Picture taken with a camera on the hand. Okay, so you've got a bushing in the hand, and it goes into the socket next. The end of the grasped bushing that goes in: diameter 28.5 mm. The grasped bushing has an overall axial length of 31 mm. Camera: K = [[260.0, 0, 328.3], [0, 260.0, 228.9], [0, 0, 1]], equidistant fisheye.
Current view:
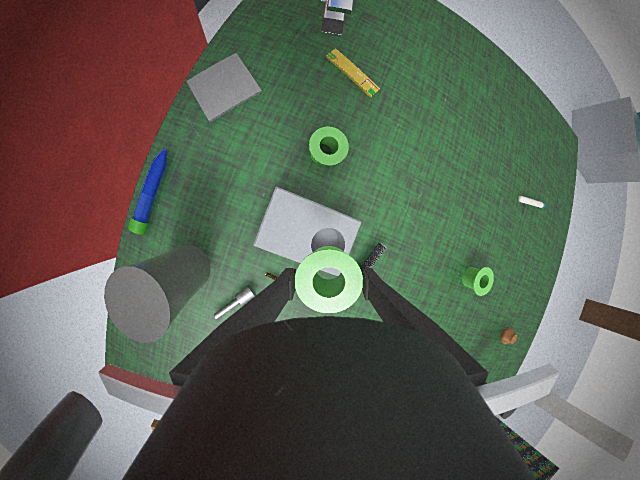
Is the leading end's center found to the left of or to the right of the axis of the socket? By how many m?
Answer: Left, 0.0144 m

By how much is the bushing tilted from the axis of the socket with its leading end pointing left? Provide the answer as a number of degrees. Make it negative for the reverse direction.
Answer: -12

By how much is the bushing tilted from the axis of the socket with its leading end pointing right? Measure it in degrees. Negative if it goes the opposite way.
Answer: 12

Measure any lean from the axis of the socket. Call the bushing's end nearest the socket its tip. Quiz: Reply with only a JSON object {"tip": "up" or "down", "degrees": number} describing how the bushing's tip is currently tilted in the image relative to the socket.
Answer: {"tip": "up", "degrees": 5}

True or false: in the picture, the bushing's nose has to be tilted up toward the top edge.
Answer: False

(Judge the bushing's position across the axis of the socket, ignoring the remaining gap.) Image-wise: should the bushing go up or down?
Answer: Up

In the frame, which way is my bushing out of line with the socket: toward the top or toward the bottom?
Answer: bottom

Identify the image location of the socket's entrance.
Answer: (328, 245)

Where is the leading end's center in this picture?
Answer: (328, 266)

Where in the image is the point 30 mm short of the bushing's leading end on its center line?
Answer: (328, 282)

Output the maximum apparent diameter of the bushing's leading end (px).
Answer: 42 px

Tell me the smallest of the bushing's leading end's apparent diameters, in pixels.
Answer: 40 px

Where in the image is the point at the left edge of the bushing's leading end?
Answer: (307, 266)

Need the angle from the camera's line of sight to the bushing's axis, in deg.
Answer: 18°

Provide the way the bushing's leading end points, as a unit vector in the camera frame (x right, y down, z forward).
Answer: [0.00, -0.16, 0.99]

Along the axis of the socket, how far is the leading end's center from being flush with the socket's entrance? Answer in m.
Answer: Hard to tell when looking along the axis: probably 0.0560 to 0.0820 m. A look from the side would help.

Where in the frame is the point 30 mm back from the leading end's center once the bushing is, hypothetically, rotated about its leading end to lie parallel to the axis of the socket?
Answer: (339, 277)

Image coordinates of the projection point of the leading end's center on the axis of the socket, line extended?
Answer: (349, 258)

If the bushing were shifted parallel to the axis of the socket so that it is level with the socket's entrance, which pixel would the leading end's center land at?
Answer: (313, 251)
